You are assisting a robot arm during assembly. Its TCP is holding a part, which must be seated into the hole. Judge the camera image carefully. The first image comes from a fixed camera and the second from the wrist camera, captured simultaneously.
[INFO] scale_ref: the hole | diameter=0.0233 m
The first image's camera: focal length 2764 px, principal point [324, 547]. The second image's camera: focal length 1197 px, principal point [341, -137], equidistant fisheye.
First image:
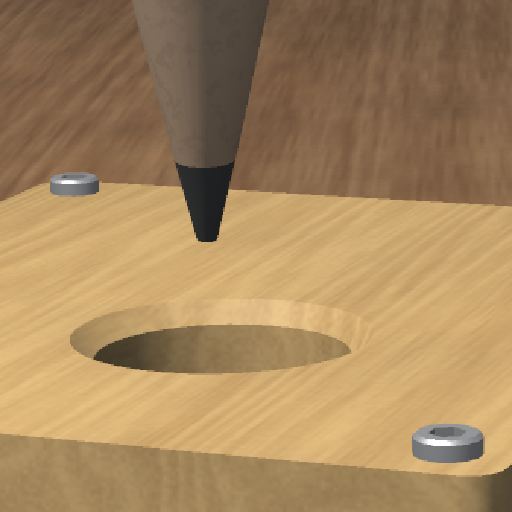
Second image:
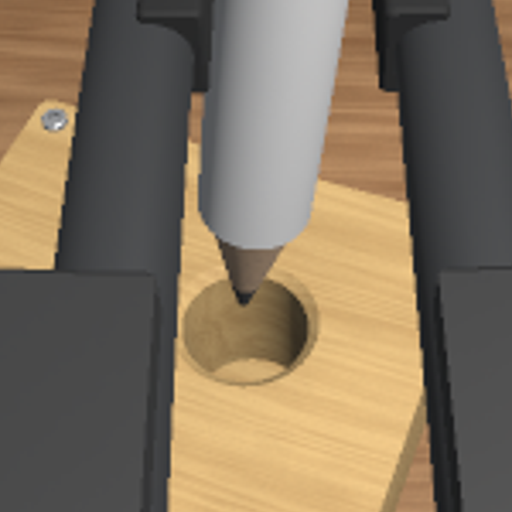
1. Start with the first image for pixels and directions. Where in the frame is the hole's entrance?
[222, 334]

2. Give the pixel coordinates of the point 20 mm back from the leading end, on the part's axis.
[201, 16]

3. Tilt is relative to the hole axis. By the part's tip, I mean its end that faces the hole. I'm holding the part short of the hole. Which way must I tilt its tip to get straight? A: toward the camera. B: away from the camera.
A

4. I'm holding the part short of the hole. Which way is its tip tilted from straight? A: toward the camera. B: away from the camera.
B

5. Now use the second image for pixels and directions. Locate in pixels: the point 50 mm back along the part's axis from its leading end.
[264, 119]

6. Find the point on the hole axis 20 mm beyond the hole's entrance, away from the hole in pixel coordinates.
[239, 262]

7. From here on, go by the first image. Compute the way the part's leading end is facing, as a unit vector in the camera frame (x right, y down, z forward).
[0.01, 0.91, 0.42]

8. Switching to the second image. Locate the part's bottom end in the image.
[243, 302]

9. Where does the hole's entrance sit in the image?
[244, 321]

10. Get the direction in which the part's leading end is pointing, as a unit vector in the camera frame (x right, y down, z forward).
[-0.12, 0.80, 0.59]

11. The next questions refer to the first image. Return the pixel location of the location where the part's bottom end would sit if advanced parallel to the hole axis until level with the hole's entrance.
[210, 334]

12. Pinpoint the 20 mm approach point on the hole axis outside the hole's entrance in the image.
[215, 111]

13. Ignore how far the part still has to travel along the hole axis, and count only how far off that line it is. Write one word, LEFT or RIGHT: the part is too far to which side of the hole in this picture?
LEFT

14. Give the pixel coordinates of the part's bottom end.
[207, 239]

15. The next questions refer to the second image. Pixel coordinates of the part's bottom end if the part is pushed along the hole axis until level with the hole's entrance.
[245, 326]
